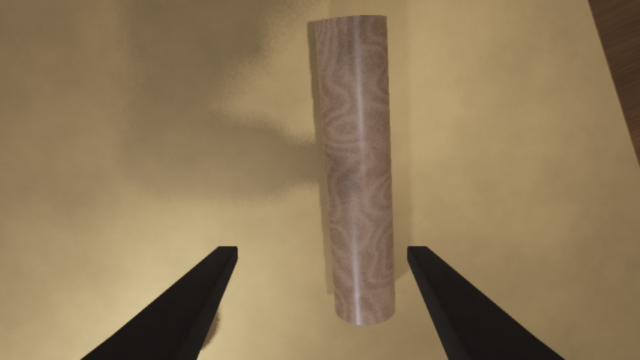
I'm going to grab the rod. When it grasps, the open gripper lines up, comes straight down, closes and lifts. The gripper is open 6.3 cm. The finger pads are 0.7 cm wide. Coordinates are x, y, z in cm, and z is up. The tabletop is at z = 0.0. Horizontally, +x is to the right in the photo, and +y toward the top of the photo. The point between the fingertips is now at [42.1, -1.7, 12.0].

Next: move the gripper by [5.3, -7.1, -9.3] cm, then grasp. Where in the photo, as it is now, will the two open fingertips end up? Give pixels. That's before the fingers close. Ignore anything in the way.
[356, 295] and [456, 295]

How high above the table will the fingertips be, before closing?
2.6 cm

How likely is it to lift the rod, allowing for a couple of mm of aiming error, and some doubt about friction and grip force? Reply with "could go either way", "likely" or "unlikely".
unlikely

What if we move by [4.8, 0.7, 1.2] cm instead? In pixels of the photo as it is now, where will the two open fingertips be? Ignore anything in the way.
[371, 248] and [556, 248]

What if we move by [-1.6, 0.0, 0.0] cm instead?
[194, 252] and [363, 252]
